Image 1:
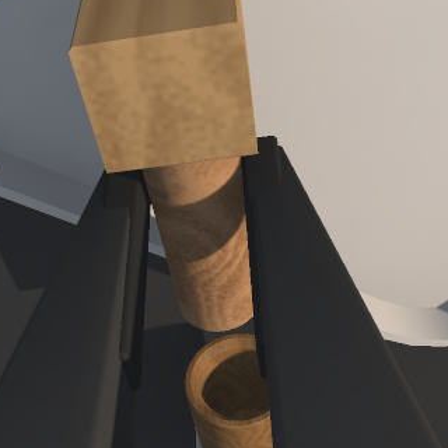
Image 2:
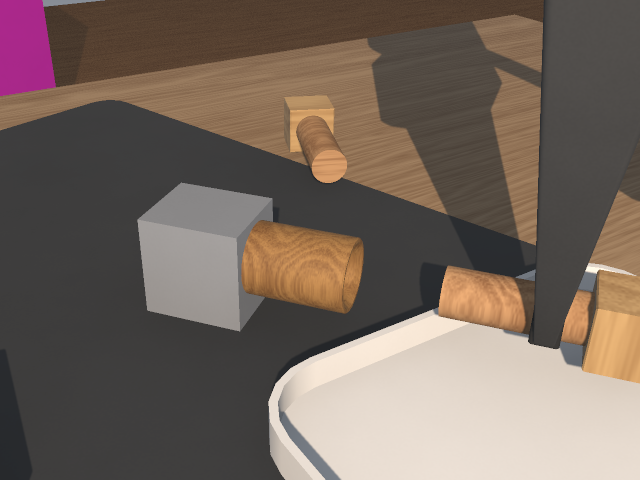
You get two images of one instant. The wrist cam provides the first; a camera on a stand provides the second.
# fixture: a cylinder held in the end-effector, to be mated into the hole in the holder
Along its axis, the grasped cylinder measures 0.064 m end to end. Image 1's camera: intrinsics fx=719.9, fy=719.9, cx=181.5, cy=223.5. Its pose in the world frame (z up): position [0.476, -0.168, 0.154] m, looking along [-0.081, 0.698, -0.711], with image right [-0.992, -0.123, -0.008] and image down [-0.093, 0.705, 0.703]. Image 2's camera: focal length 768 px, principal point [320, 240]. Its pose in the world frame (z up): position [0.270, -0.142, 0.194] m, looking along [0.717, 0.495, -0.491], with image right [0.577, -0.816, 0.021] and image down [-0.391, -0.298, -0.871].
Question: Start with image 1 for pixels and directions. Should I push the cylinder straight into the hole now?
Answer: Yes. It's lined up and straight, so push it straight in.
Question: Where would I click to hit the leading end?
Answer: [220, 298]
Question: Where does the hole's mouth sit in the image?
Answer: [238, 377]
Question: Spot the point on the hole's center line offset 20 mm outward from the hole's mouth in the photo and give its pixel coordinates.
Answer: [227, 323]
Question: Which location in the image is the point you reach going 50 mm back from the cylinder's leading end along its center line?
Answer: [175, 83]
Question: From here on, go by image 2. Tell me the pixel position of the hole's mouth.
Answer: [353, 275]
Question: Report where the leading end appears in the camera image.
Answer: [443, 290]
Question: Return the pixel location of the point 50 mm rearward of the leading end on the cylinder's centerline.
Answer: [613, 323]
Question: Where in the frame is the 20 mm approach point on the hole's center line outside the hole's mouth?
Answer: [414, 287]
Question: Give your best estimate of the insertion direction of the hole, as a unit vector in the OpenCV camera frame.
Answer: [-0.95, -0.17, 0.27]
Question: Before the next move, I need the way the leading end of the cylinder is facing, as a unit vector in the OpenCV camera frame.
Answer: [-0.95, -0.18, 0.26]
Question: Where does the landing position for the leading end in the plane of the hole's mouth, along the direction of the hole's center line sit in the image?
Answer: [353, 273]
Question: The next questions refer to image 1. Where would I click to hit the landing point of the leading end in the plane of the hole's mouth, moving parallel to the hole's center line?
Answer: [236, 380]
